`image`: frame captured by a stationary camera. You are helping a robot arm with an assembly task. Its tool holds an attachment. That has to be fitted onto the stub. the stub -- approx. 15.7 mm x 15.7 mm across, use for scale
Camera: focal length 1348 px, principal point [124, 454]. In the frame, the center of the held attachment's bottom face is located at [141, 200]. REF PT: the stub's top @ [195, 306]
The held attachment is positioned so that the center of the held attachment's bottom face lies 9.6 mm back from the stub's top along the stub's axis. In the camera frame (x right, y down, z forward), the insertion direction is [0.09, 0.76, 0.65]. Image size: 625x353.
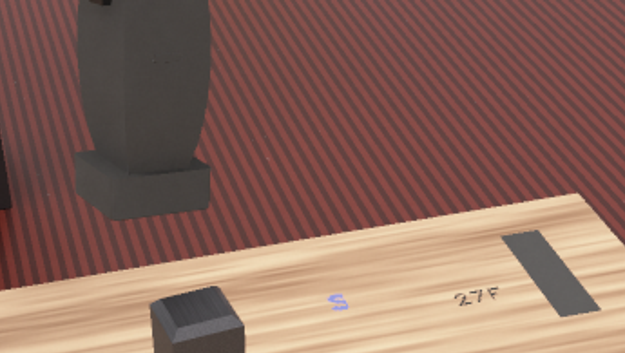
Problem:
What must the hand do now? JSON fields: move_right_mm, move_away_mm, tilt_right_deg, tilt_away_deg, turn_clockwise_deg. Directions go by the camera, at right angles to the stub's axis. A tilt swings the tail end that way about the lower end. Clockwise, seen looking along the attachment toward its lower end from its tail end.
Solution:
{"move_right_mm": 9.7, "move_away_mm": -28.8, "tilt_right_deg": -5, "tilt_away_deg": -13, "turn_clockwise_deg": 7}
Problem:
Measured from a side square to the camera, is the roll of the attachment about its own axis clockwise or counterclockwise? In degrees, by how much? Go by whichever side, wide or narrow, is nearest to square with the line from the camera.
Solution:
23 degrees counterclockwise
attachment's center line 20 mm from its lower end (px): [141, 109]
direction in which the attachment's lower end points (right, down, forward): [0.00, 0.89, 0.46]
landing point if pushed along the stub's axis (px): [144, 238]
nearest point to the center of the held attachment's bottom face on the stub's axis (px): [193, 267]
